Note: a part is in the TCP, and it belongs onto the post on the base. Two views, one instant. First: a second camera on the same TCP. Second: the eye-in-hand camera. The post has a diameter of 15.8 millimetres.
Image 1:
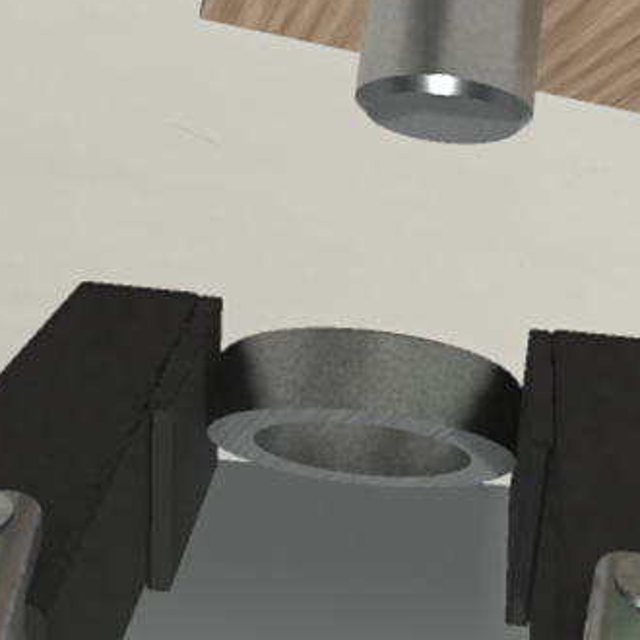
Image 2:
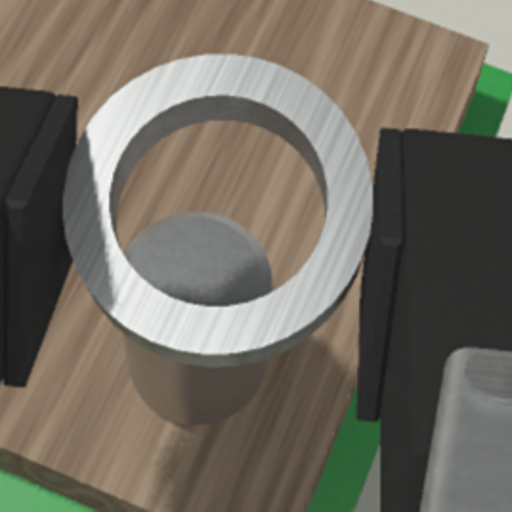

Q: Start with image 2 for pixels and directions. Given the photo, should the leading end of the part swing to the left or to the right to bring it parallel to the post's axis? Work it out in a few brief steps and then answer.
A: Leading end at (221, 218)
10 mm back along its center line: (217, 184)
If it were straight, that would be at (220, 167)
The difference has a component of 3.9 px to the left
At about 12.97 px/mm, that's 3.9 / 12.97 = 0.3 mm
Its rear end leans asin(0.3 / 10) = 2° that way, so its leading end points to the right
Answer: left

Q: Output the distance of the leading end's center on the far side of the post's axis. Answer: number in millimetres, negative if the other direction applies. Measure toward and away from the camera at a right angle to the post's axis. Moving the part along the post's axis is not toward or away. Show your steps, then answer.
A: Image 2: leading end at (221, 218), post at (193, 280)
Image 1: leading end at (371, 375), post at (442, 119)
Let g be the gap along the axis, d the offset away from image 2's camera, and s the offset to the right in image 2
s ≈ 2.8 mm
In image 2 it looks 4.9 mm out along the axis: 0.36 g + 0.93 d - 0.03 s = 4.9
In image 1 it looks 21.3 mm out along the axis: 0.95 g + 0.31 d + 0.06 s = 21.3
Solving: g = 23.5 mm, d = -3.7 mm
Answer: -3.7

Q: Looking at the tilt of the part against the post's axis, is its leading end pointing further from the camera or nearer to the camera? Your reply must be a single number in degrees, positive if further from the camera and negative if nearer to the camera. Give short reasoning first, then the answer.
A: Leading end at (221, 218)
10 mm back along its center line: (217, 184)
If it were straight, that would be at (220, 167)
The difference has a component of 16.4 px nearer to the camera
At about 11.78 px/mm, that's 16.4 / 11.78 = 1.4 mm
Its rear end leans asin(1.4 / 10) = 8° that way, so its leading end points further from the camera
Answer: 8

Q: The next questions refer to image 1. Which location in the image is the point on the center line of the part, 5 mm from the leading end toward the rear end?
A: (364, 435)

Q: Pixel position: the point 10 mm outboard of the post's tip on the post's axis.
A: (430, 229)

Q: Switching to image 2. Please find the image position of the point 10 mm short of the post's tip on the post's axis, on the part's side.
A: (190, 241)

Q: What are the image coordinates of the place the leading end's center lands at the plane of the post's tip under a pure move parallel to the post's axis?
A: (223, 314)

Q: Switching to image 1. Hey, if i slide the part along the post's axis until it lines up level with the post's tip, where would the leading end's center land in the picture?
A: (403, 103)
